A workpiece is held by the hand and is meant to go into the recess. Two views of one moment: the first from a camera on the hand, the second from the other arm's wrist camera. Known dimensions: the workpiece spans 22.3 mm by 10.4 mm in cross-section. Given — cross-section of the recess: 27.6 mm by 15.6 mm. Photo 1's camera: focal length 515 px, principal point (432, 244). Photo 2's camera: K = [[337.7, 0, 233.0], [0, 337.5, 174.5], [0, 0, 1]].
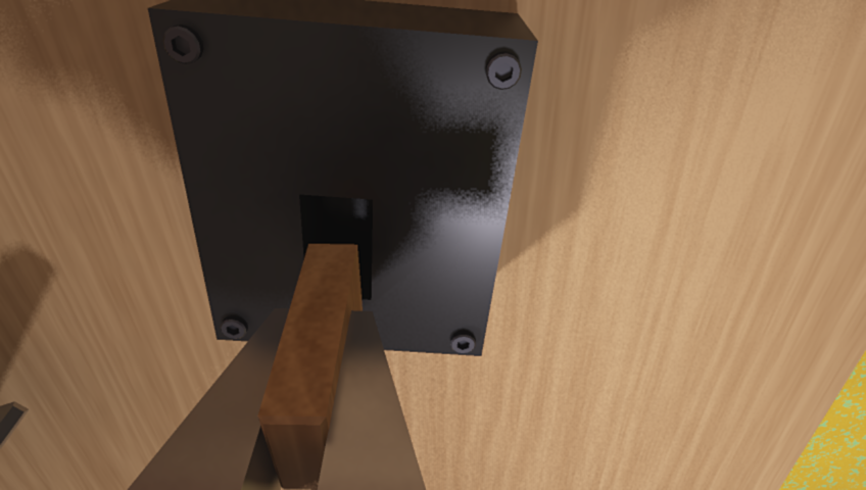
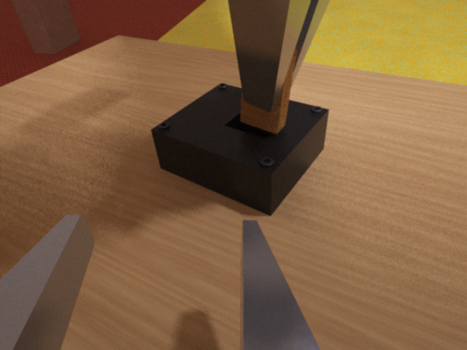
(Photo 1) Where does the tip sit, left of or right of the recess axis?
Right

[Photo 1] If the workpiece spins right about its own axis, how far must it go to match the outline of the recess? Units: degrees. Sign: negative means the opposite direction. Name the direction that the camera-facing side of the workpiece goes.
3

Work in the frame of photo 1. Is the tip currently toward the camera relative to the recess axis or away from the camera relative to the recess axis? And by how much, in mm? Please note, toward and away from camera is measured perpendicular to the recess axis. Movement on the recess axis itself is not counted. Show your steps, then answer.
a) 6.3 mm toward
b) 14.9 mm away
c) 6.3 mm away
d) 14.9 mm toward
Photo 1: tip at (338, 279), recess at (337, 250)
Photo 2: tip at (262, 124), recess at (252, 125)
Let g be the gap along the axis, d the offset away from photo 1's camera, and s the offset to the right in photo 1
s ≈ 1.9 mm
In photo 1 it looks 6.4 mm out along the axis: 0.58 g + 0.81 d - 0.01 s = 6.4
In photo 2 it looks 0.2 mm out along the axis: 0.85 g - 0.38 d + 0.36 s = 0.2
Solving: g = 2.3 mm, d = 6.3 mm
So: c

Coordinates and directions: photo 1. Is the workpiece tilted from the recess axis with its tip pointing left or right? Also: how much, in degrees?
2 degrees left

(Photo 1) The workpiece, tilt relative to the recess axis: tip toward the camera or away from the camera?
Toward

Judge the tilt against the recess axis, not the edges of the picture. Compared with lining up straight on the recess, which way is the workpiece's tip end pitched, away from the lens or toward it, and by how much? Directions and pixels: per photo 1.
Toward the lens, 5°

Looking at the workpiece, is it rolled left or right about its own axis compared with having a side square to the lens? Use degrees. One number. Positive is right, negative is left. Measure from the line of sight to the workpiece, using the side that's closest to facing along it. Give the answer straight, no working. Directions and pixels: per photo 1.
-13
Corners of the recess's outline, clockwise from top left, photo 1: (299, 194), (372, 199), (371, 300), (306, 295)
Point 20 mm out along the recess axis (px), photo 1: (320, 307)
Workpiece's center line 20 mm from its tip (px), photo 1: (324, 347)
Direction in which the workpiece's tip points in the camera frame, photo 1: [0.00, -0.63, 0.78]
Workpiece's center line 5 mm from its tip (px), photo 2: (263, 116)
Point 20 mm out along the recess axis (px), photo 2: (251, 92)
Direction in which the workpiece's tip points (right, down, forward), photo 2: [-0.03, 0.74, 0.67]
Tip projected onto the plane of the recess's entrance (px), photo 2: (262, 128)
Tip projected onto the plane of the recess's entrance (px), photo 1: (339, 273)
